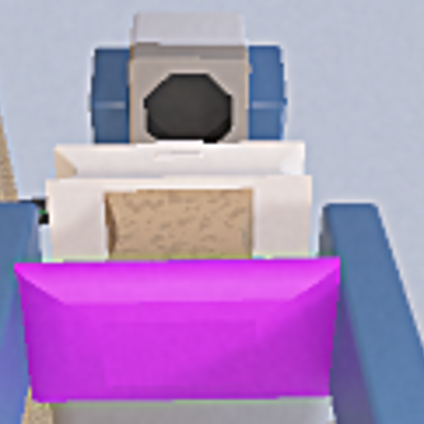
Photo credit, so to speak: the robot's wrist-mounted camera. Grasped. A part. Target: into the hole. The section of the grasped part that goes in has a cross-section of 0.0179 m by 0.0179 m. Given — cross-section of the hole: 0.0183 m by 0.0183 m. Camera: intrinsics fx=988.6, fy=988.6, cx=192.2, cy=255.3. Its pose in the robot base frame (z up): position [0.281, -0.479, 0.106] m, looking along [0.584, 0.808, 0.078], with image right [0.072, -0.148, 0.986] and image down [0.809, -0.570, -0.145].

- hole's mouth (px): (188, 114)
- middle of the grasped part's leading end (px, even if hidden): (180, 174)
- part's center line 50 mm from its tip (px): (179, 341)
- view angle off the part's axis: 28 degrees
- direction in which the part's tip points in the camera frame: [-0.01, -0.54, 0.84]
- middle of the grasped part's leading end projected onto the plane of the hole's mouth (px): (180, 105)
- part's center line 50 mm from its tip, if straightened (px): (179, 354)
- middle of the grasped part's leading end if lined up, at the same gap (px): (189, 183)
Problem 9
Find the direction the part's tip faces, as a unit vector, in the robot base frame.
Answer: [0.05, 0.99, 0.14]
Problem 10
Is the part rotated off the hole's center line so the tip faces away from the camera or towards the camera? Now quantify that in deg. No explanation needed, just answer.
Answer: away, 3 degrees
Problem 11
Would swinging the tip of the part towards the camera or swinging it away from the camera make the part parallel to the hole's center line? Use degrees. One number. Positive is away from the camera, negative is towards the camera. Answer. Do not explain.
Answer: -3
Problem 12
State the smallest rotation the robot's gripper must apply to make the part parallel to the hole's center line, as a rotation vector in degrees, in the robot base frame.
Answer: [0, 0, 3]
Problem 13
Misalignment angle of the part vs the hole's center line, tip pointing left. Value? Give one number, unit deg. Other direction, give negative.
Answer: 0
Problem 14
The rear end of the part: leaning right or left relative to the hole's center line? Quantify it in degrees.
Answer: 0 degrees
